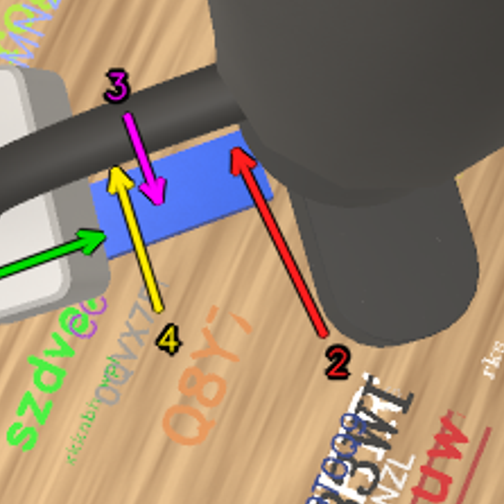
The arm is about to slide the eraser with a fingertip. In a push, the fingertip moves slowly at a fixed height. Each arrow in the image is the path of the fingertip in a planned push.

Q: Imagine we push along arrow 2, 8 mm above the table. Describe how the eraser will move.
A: It slides, and turns counterclockwise by about 40° (seen from above).
